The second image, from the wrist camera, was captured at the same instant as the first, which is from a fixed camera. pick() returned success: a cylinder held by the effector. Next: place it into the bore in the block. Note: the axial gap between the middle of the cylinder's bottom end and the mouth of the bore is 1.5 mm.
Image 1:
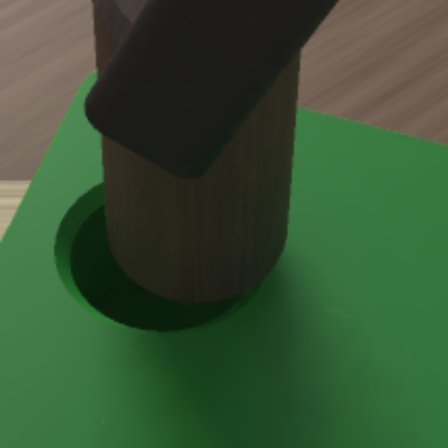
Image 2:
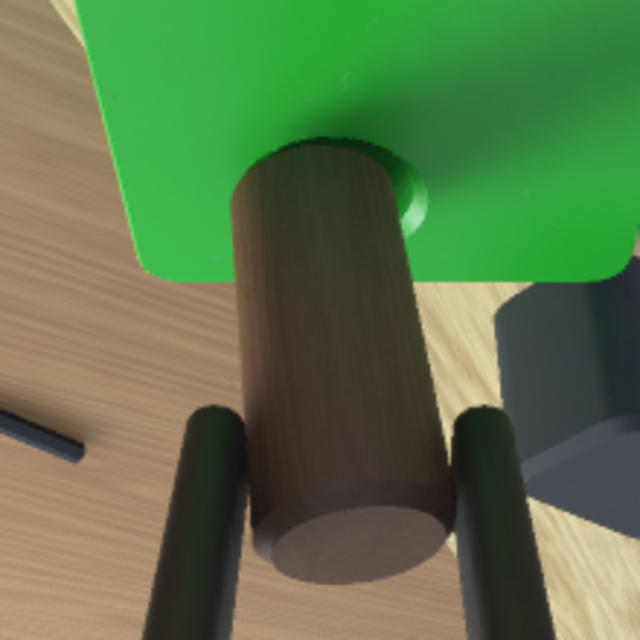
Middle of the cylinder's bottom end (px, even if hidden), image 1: [197, 233]
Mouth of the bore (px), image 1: [161, 249]
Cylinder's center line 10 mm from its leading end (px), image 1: [197, 191]
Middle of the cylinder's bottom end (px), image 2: [311, 192]
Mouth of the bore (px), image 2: [332, 202]
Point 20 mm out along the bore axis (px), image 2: [330, 314]
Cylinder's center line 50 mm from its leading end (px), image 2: [355, 517]
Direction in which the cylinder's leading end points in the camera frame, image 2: [-0.12, -0.72, 0.69]
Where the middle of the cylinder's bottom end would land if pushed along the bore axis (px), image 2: [311, 185]
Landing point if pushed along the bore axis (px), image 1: [196, 240]
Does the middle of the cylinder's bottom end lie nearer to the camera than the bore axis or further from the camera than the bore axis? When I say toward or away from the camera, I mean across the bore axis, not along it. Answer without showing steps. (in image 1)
Further
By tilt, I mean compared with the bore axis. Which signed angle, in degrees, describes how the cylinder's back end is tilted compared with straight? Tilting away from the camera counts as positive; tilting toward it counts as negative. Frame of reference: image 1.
-7°
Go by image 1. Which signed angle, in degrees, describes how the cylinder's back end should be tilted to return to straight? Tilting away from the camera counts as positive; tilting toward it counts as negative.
+7°
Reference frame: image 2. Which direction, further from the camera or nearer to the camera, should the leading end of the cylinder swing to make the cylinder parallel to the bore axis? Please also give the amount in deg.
Nearer, 1°
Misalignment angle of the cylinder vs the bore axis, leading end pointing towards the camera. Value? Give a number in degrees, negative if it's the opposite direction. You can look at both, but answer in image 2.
-1
